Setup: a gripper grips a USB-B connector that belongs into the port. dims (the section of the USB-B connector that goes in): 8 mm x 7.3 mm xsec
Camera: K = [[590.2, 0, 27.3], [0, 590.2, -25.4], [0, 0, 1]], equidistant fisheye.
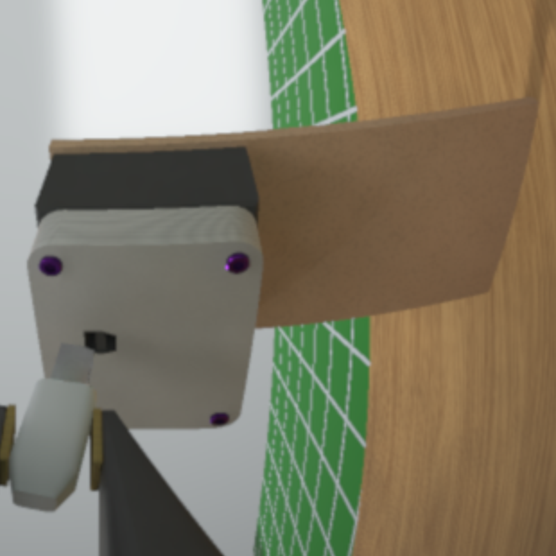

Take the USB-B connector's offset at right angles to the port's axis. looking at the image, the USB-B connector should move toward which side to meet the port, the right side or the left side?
the right side

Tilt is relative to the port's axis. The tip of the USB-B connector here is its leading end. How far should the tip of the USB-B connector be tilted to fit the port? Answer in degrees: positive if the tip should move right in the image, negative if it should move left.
-2°

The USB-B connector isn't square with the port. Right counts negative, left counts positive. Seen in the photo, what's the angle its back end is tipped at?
2°

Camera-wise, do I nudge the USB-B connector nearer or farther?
farther

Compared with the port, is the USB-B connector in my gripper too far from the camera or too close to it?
It's too close to the camera.

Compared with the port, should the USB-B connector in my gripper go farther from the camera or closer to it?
It should go farther from the camera.
